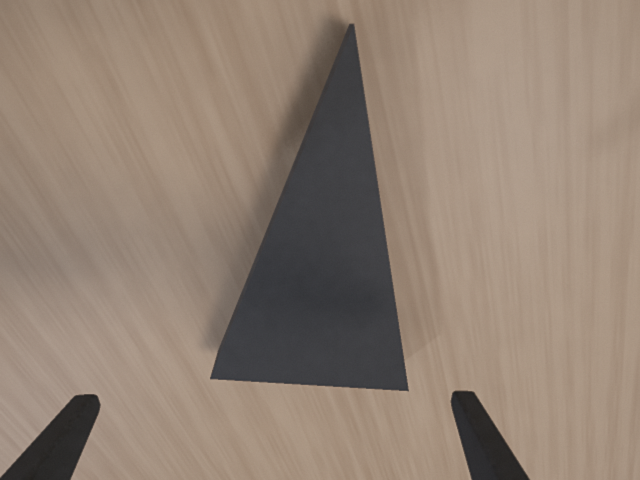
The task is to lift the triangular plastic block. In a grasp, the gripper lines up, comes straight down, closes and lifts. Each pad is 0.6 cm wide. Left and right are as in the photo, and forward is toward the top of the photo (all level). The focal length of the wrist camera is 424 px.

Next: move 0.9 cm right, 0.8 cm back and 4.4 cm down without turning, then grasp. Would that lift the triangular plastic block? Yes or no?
Yes

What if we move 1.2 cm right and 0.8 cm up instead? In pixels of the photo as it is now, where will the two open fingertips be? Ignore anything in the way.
(135, 424) and (508, 420)

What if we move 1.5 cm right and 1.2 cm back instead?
(165, 431) and (498, 428)
